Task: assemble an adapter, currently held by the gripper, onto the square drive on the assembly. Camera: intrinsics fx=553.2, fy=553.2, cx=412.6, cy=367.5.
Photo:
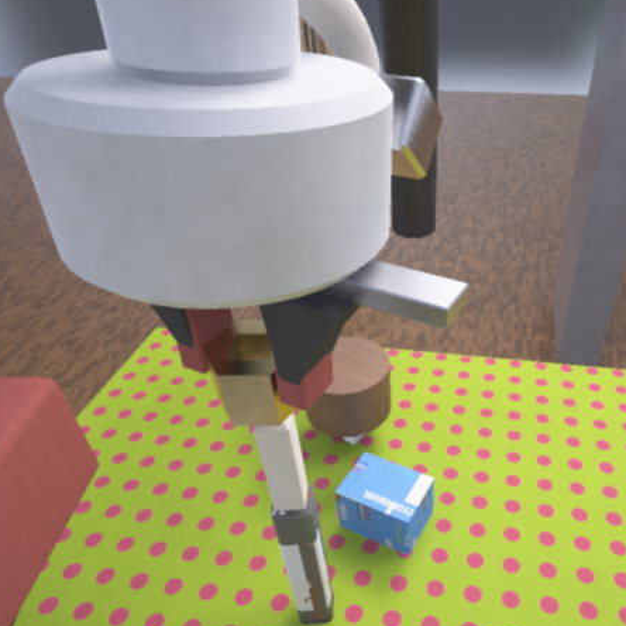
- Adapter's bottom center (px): (264, 396)
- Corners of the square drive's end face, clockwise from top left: (259, 406), (288, 404), (285, 424), (255, 426)
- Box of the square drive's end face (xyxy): [255, 404, 288, 426]
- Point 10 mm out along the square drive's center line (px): (267, 394)
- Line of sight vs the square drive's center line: 48°
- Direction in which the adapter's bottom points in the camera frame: [-0.01, 0.74, 0.67]
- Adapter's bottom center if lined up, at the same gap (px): (266, 388)
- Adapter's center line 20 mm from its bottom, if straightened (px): (253, 350)
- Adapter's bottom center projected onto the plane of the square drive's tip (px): (270, 422)
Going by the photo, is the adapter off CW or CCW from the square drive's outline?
It's off 3° CW.
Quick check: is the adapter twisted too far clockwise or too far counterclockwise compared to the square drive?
clockwise
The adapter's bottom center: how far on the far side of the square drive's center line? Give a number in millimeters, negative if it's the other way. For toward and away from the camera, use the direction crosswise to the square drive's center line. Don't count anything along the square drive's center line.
-3.8
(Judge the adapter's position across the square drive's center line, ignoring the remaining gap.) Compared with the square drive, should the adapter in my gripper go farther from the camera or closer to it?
It should go farther from the camera.
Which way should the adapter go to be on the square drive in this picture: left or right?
right
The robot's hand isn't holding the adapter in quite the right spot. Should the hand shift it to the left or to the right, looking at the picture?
It should shift it to the right.
